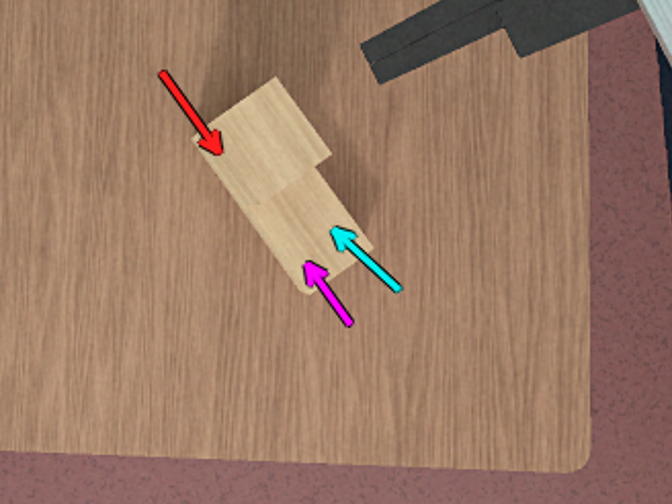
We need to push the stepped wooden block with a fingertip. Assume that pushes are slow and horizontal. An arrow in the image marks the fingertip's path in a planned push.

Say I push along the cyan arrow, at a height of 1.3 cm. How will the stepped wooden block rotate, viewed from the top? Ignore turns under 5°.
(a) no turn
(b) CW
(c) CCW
a
